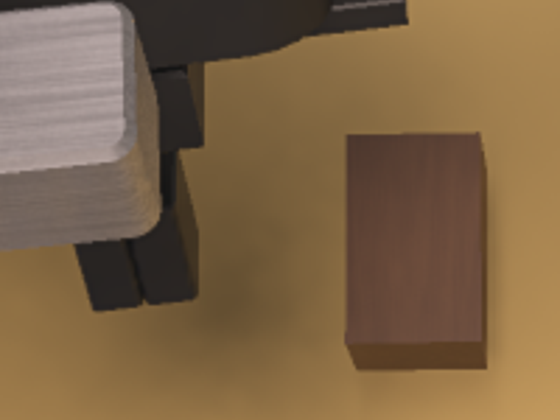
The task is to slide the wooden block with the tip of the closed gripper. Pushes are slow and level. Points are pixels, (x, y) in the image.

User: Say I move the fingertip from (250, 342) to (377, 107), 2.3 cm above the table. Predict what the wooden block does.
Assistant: It slides, and turns clockwise by about 20° (seen from above).
